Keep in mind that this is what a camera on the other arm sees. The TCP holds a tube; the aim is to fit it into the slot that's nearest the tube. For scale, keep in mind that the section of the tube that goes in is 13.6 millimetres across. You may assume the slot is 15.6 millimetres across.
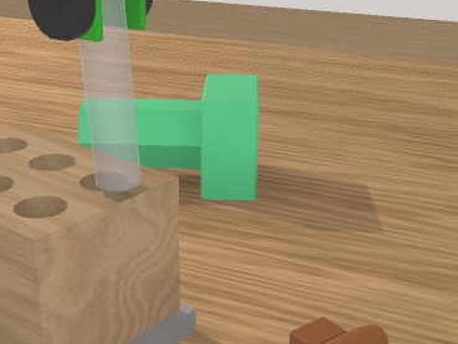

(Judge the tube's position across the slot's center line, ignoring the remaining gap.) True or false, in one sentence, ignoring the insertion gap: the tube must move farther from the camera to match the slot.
True, it must move farther from the camera.

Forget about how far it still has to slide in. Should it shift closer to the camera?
No

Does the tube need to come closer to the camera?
No.

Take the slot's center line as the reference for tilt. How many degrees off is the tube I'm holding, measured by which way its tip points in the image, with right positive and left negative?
4°

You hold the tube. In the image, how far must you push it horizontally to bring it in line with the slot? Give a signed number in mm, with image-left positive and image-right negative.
+4 mm

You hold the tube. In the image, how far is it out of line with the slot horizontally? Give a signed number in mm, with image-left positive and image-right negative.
-4 mm

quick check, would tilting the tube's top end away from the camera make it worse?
no

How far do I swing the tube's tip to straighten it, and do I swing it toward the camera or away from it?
2°, toward the camera
